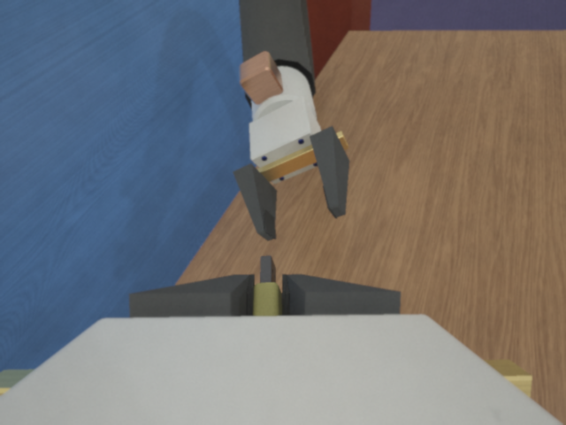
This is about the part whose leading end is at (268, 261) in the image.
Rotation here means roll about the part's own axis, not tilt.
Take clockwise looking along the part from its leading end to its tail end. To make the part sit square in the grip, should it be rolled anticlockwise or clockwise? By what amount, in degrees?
anticlockwise, 11 deg
